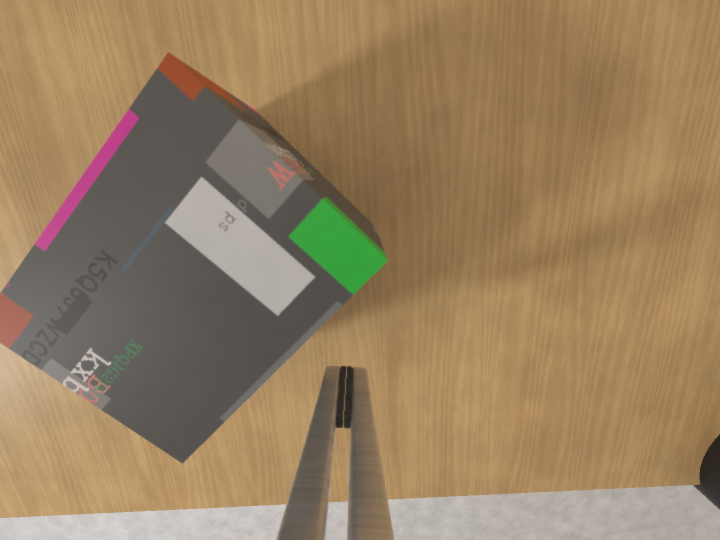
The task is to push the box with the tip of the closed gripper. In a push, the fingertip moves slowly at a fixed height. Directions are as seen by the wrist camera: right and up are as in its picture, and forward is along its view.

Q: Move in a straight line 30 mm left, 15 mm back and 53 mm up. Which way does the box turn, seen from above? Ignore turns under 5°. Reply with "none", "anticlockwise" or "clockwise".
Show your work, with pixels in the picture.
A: The push goes from [346, 371] to [266, 243].
In the picture, it goes mostly up.
The center of mass is at [223, 265]. Projected to the push's height, it's at [217, 268].
The push's line passes right of the center of mass.
Pushing up, right of the center of mass, turns it counterclockwise.
Answer: anticlockwise

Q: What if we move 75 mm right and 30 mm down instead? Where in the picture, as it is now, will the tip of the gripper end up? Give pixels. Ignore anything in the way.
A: [522, 440]

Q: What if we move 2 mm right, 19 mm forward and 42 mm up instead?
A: [351, 272]

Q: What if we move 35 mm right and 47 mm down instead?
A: [427, 481]

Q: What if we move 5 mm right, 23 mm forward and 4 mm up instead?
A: [358, 347]
